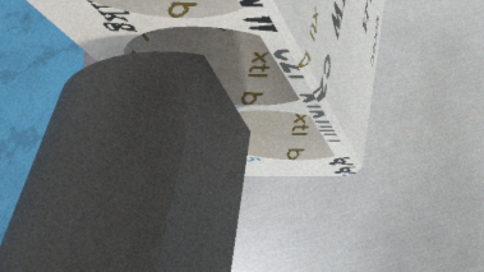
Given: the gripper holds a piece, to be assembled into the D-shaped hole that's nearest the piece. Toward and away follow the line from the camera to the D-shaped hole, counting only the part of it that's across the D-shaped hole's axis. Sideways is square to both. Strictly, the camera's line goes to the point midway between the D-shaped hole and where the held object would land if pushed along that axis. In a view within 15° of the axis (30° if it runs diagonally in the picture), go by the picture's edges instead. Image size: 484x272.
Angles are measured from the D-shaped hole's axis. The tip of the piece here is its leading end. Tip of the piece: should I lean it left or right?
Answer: Right.
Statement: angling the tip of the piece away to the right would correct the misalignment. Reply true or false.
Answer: true
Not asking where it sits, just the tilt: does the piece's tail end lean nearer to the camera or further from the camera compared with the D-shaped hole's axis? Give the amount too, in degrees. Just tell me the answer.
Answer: nearer, 10°
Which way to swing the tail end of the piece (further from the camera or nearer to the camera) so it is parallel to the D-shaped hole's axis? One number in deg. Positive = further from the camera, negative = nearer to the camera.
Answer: 10
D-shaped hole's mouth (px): [227, 70]
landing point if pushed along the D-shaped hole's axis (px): [183, 74]
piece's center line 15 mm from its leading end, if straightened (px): [139, 201]
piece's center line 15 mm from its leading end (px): [150, 196]
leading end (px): [172, 104]
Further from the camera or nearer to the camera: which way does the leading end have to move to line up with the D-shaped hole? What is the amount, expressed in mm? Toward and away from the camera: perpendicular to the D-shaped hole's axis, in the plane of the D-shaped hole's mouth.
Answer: nearer, 5 mm
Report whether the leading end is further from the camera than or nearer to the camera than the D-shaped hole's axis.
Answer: further
